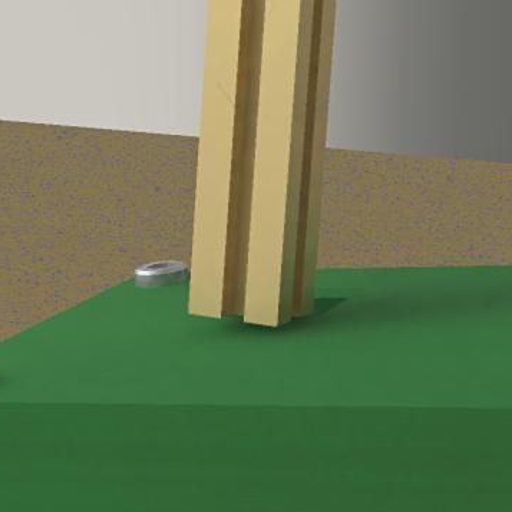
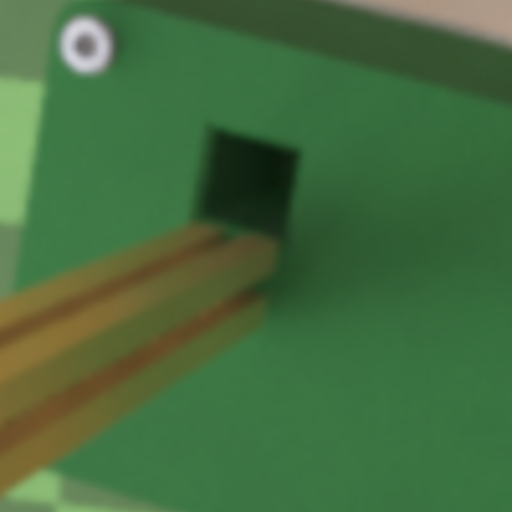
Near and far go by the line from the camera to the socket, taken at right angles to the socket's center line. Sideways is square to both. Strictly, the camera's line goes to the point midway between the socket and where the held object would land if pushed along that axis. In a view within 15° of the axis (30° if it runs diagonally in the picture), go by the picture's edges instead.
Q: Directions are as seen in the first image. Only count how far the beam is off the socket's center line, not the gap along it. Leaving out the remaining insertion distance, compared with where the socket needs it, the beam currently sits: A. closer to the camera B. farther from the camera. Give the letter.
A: A

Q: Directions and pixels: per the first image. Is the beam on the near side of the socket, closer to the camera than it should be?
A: Yes

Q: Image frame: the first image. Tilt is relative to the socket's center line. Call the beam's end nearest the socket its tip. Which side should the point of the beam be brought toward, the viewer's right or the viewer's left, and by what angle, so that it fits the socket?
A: The viewer's right, 10°

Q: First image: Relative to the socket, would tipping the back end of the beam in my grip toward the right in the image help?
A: No

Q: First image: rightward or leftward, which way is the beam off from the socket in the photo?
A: leftward

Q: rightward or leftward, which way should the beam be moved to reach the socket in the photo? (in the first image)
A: rightward
